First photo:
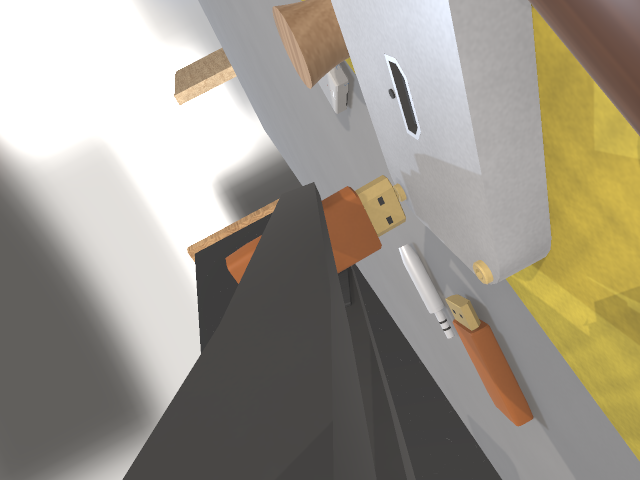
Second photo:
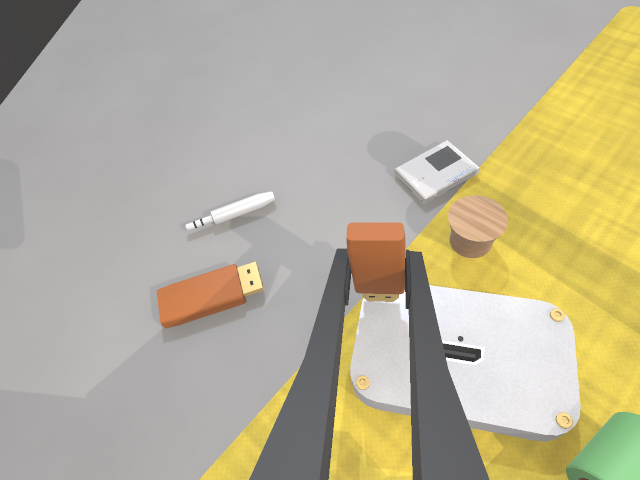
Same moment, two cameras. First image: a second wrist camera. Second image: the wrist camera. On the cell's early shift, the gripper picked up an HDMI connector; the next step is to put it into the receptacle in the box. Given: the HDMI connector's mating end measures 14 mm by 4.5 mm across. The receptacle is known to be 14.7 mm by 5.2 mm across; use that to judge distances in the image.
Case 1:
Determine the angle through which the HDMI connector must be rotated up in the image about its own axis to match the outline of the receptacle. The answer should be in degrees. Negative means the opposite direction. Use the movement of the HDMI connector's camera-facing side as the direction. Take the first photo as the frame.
-6.6

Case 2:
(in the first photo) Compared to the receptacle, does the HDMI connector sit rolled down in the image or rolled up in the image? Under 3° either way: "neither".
Up
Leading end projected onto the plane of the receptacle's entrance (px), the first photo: (407, 193)
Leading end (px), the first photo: (396, 199)

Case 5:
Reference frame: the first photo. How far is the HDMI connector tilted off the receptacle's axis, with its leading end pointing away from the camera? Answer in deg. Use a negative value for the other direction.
-0.9
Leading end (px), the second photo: (380, 296)
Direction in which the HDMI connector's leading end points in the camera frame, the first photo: [0.87, -0.50, 0.01]
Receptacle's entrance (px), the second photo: (459, 352)

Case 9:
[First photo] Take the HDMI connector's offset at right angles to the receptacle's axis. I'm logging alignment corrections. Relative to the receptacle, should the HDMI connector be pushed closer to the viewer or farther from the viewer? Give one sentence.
It should be pushed closer to the viewer.

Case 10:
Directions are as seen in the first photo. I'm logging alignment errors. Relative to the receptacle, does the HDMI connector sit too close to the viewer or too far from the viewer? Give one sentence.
It sits too far from the viewer.

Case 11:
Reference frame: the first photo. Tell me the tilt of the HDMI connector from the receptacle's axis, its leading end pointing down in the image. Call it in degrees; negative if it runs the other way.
-1.9
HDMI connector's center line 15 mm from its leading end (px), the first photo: (346, 228)
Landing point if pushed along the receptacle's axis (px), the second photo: (380, 300)
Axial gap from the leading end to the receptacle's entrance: 3.2 mm
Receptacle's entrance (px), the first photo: (405, 100)
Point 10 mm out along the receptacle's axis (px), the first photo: (358, 124)
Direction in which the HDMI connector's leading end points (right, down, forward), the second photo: [0.15, 0.55, 0.82]
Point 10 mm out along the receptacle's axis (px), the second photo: (463, 343)
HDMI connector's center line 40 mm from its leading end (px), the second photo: (375, 240)

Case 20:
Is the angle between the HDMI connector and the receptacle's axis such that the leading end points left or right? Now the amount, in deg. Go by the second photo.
Right, 2.1°

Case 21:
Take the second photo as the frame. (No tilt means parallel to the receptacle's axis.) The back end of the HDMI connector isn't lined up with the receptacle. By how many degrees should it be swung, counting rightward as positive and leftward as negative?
+2.1°
